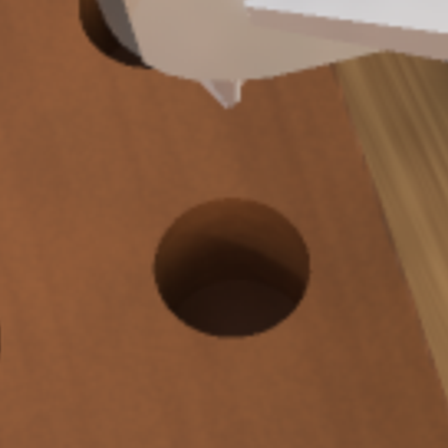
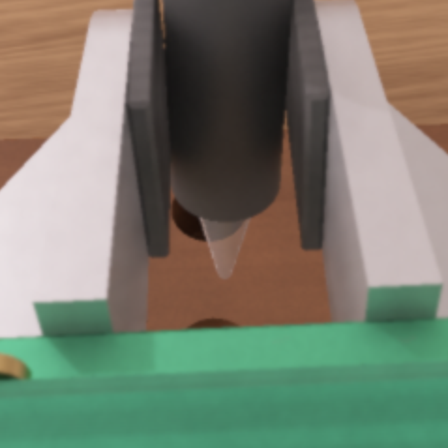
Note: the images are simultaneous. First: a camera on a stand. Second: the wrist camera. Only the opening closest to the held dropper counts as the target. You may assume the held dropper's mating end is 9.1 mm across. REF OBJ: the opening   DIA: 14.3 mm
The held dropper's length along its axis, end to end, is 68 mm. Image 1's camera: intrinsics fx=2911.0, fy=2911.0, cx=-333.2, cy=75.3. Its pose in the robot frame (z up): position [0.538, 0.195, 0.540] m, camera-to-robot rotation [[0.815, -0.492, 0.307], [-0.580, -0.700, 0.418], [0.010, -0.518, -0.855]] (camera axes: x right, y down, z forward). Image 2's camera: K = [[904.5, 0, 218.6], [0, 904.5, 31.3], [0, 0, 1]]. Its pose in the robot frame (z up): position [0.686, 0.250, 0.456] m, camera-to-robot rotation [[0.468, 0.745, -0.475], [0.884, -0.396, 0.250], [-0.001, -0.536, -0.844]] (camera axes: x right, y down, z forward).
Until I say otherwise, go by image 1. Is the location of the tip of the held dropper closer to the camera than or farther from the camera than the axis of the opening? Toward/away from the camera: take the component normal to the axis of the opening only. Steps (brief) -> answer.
Image 1: tip at (229, 97), opening at (231, 267)
Image 2: tip at (224, 273), opening at (214, 358)
Let g be the gap along the axis, d the offset away from image 1's camera, and s the offset to the right in image 1
s ≈ 0.9 mm
In image 1 it looks 14.3 mm out along the axis: 0.42 g + 0.91 d = 14.3
In image 2 it looks 11.2 mm out along the axis: 0.42 g - 0.17 d - 0.89 s = 11.2
Solving: g = 29.4 mm, d = 2.1 mm
=> farther
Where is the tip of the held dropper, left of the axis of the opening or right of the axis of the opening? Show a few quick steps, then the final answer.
Tip at (229, 97), opening at (231, 267)
Gap along the axis ≈ 29.5 mm
Pushed straight in, it lands at (240, 246)
Its miss has a component of 10.3 px right
Scale that way ≈ 10.96 px/mm
Offset = 10.3 / 10.96 = 0.9 mm
=> right
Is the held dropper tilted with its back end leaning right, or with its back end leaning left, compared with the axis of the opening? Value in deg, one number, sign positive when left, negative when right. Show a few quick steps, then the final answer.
Tip at (229, 97)
10 mm back along its center line: (209, 42)
If it were straight, that would be at (225, 39)
The difference has a component of 15.6 px left
At about 12.5 px/mm, that's 15.6 / 12.5 = 1.2 mm
Its back end leans asin(1.2 / 10) = 7° that way, so its tip points right
=> 7
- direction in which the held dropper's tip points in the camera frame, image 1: [0.32, 0.46, 0.83]
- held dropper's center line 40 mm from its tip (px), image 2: (226, 55)
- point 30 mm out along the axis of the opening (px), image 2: (211, 264)
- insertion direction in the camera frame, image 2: [0.01, 0.70, 0.71]
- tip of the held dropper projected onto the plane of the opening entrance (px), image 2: (225, 365)
